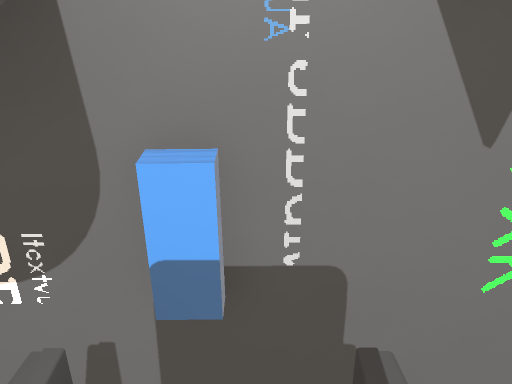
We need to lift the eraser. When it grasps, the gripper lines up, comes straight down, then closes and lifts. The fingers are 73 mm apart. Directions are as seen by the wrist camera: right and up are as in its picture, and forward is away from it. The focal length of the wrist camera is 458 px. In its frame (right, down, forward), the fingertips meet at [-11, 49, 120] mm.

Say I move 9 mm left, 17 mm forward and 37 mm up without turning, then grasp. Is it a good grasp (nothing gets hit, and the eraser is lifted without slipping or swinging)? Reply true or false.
true

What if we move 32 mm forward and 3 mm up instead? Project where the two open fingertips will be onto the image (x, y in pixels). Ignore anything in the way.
[111, 333] and [332, 332]

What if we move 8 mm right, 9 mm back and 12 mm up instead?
[93, 344] and [394, 344]

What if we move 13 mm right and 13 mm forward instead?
[134, 362] and [387, 362]
